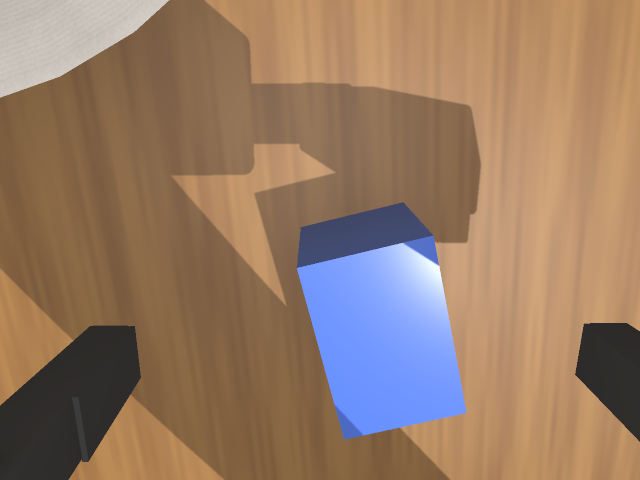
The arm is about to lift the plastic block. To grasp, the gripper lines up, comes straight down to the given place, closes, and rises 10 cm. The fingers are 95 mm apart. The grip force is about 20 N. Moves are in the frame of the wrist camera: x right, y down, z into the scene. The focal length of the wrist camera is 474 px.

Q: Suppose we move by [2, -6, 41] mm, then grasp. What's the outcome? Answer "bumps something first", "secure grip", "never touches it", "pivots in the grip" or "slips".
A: secure grip

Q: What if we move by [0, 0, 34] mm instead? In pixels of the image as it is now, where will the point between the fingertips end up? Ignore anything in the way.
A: [350, 323]

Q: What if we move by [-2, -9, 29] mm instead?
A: [344, 292]

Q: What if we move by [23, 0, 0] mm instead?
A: [465, 350]

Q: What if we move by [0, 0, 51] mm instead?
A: [346, 313]

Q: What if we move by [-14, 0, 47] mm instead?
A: [301, 315]

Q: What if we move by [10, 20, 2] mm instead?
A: [406, 441]

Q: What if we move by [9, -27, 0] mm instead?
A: [400, 225]
